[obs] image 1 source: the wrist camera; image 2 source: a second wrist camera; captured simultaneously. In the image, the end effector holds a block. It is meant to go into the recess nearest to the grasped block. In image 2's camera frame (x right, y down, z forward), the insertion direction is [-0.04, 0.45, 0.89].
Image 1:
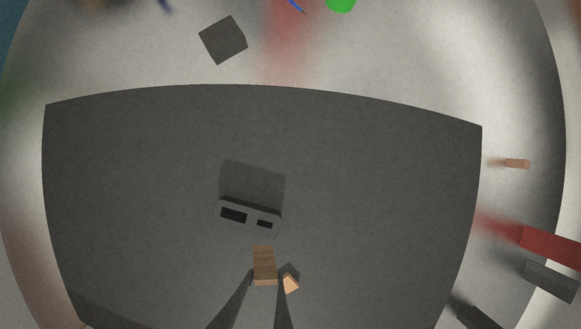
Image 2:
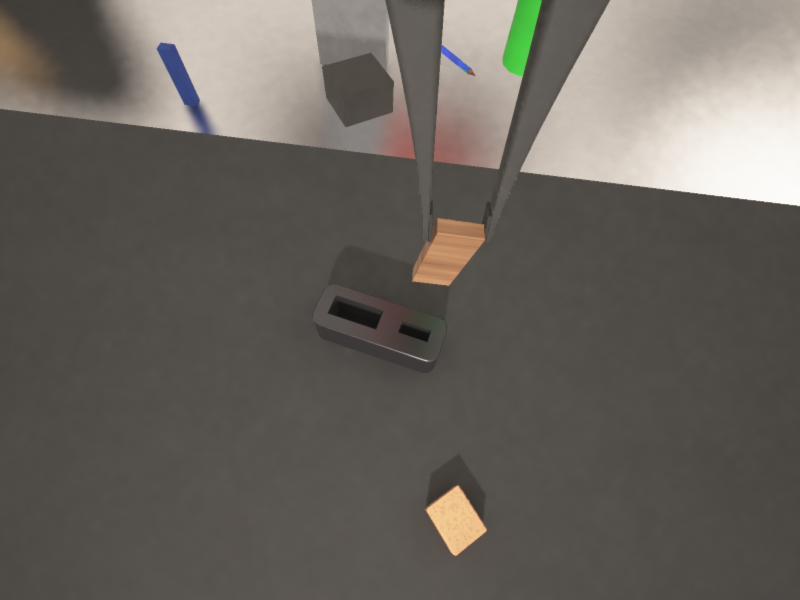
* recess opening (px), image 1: [264, 224]
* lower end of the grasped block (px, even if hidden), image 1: [262, 247]
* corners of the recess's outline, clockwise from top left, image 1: [257, 218], [273, 223], [271, 229], [256, 224]
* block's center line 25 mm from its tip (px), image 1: [264, 261]
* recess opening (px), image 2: [414, 331]
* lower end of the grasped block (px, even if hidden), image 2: [430, 277]
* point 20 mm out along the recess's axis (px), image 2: [417, 320]
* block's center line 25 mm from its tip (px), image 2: [442, 258]
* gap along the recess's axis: 78 mm
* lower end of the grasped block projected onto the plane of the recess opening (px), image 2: [418, 331]
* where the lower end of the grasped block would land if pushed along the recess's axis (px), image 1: [266, 223]

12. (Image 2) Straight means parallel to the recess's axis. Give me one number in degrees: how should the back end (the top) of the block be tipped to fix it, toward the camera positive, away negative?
-6°

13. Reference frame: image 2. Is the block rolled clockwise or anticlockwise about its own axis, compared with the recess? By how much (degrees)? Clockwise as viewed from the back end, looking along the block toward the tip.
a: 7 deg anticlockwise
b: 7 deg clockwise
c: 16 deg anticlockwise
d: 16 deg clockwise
c

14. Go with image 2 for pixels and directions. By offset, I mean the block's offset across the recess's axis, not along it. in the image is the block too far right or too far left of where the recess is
too far right

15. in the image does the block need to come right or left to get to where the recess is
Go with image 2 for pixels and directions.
left

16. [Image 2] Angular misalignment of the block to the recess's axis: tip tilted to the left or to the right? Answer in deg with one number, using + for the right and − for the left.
-8

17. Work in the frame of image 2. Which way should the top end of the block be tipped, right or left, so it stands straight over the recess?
It should be tipped left.

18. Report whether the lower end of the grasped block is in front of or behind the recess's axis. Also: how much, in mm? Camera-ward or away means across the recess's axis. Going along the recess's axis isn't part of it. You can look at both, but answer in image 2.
1 mm behind
